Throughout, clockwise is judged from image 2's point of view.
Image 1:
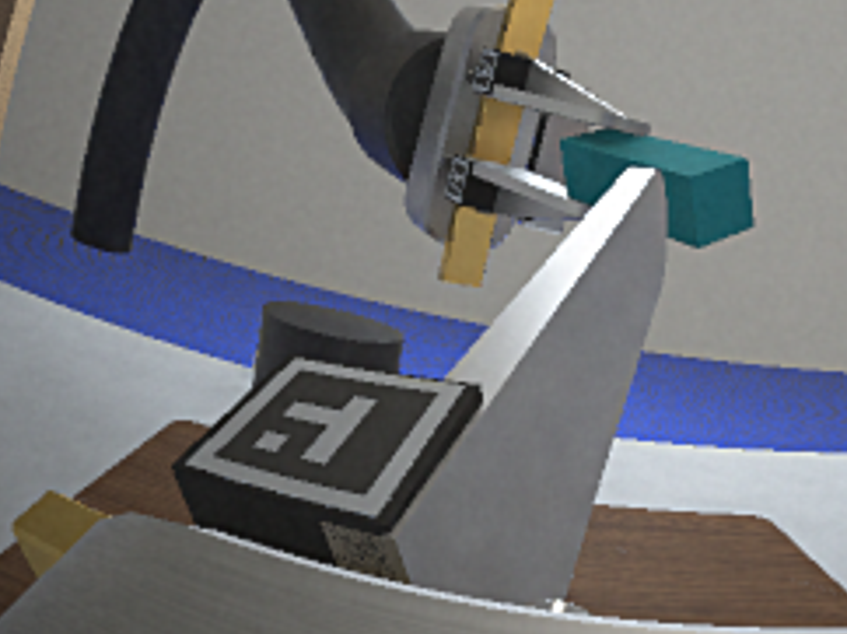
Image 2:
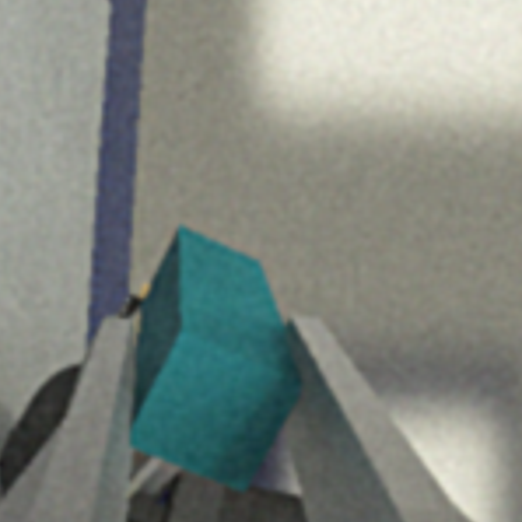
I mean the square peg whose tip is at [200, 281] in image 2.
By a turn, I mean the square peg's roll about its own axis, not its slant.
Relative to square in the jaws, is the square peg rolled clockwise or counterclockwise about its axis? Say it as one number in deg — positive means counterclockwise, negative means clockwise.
-25
